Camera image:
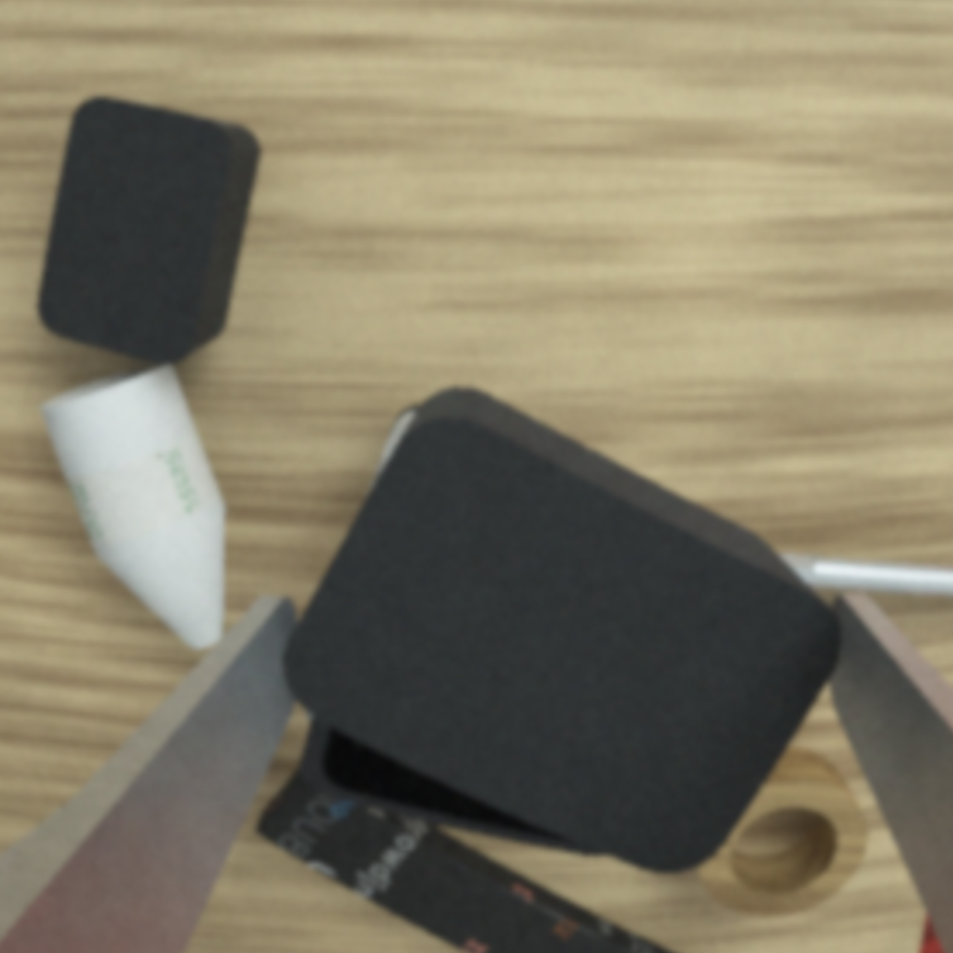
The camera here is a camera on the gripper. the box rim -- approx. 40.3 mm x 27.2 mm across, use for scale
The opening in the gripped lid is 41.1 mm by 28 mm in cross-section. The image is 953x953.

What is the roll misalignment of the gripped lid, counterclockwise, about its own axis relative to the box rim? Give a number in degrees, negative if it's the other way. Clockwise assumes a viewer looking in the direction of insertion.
-13
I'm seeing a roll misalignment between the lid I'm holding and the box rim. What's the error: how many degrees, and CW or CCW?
13° CW
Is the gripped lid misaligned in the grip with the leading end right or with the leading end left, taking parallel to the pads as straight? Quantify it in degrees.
3° left
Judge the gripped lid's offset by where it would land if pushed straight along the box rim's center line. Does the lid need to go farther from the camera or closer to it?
Farther from the camera, by 20.7 mm.
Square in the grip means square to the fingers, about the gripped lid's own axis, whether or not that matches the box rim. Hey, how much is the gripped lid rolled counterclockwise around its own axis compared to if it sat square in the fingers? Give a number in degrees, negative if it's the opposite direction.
-29
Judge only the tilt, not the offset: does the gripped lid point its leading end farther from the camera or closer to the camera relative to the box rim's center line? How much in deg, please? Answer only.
5° farther
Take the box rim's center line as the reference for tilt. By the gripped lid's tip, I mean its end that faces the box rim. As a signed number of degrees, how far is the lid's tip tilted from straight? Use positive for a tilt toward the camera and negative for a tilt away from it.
-5°
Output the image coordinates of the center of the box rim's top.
x=488, y=738
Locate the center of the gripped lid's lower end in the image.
x=552, y=585
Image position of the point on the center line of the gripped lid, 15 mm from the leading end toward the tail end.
x=560, y=629
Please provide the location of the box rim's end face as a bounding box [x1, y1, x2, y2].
[293, 590, 691, 862]
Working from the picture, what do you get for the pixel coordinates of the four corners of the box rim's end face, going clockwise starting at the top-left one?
x=343, y=590, x=691, y=675, x=620, y=862, x=293, y=787
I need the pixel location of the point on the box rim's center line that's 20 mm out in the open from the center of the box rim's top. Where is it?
x=487, y=831
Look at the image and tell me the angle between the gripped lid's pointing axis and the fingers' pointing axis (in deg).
5
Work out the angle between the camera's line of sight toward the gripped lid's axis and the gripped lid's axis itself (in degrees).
16
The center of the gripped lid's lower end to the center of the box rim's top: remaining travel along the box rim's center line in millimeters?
4.1 mm
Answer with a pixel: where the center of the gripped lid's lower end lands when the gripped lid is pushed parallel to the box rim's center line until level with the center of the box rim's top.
x=550, y=572
